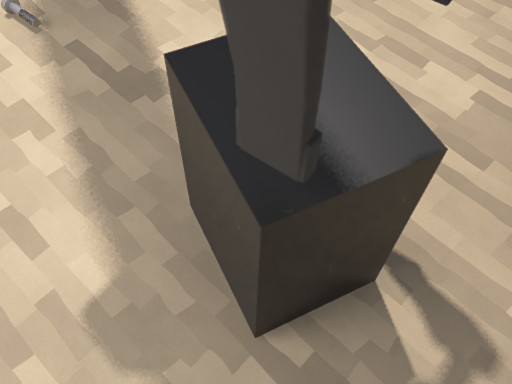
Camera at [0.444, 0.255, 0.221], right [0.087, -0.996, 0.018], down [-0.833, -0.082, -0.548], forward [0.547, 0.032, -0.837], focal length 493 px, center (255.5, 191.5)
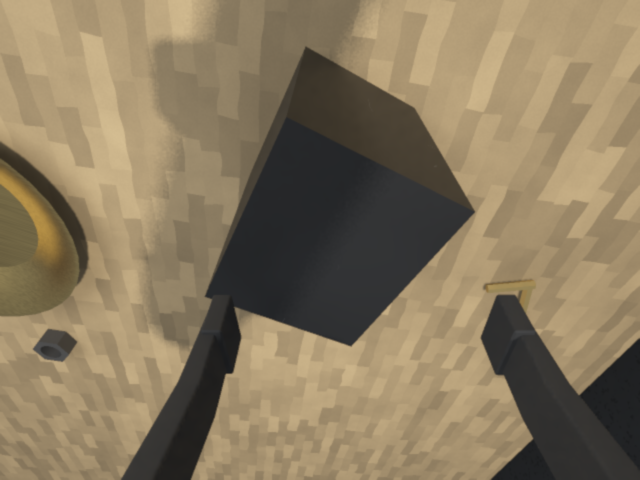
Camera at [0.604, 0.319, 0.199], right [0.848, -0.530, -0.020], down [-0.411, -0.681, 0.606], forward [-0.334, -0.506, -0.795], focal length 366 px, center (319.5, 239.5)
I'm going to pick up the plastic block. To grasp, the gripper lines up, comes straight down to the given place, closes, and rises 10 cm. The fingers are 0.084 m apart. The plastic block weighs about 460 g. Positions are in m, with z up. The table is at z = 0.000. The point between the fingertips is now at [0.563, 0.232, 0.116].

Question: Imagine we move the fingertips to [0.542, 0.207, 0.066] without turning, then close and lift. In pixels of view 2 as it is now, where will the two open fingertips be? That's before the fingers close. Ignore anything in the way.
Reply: [256, 282] and [424, 282]

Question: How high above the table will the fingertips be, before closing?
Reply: 0.066 m

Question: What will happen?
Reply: It slips out as the fingers close.

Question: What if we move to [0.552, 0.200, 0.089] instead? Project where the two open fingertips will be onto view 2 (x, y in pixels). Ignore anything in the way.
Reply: [275, 318] and [462, 318]

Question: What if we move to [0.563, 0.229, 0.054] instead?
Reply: [267, 219] and [443, 218]

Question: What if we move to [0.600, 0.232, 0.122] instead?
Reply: [328, 290] and [621, 289]

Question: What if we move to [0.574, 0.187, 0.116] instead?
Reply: [331, 374] and [548, 375]
